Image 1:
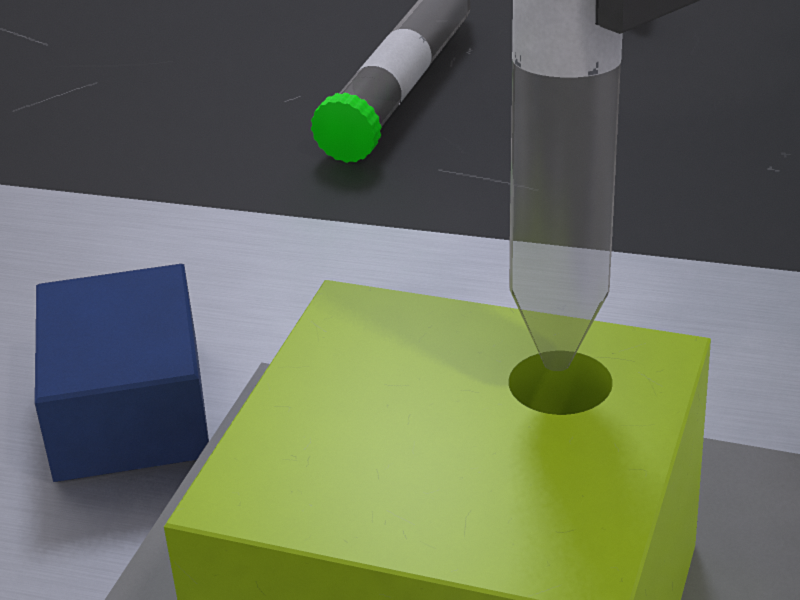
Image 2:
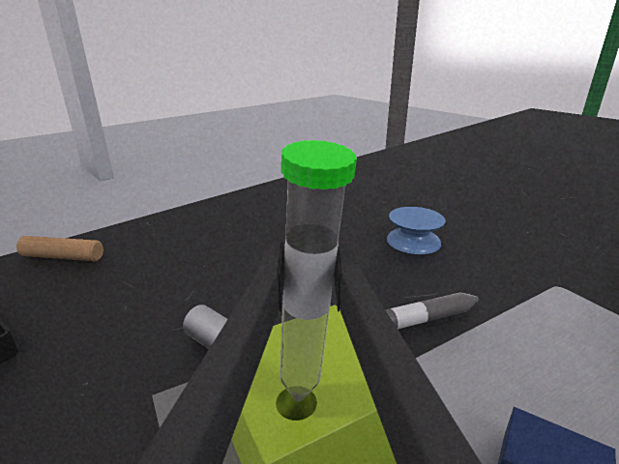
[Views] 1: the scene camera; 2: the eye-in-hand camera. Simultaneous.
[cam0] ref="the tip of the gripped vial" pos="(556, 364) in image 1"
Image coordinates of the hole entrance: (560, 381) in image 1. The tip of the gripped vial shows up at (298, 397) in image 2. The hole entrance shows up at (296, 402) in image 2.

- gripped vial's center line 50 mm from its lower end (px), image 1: (565, 99)
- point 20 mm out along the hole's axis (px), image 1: (561, 289)
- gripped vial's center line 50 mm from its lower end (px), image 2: (305, 316)
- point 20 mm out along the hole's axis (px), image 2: (295, 369)
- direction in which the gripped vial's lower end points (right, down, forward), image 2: [-0.07, 0.83, 0.55]
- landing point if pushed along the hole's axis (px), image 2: (298, 402)
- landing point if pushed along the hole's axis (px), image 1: (556, 379)

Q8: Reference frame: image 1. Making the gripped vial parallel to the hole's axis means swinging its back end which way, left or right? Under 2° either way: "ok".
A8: ok

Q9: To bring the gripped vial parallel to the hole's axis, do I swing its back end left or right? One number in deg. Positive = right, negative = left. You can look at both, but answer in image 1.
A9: -1.3

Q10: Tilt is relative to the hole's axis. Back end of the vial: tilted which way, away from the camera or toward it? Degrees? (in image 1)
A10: Away from the camera, 7.2°

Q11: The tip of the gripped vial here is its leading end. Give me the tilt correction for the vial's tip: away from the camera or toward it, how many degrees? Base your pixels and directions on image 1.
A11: Away from the camera, 7.2°

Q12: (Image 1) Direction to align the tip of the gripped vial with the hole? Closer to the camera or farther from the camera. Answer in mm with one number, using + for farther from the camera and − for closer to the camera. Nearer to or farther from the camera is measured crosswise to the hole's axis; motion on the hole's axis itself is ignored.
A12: -1

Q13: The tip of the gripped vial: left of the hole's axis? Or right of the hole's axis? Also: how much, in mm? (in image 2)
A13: right, 1 mm

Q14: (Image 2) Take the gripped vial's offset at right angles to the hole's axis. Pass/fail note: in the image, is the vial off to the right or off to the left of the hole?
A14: Off to the right
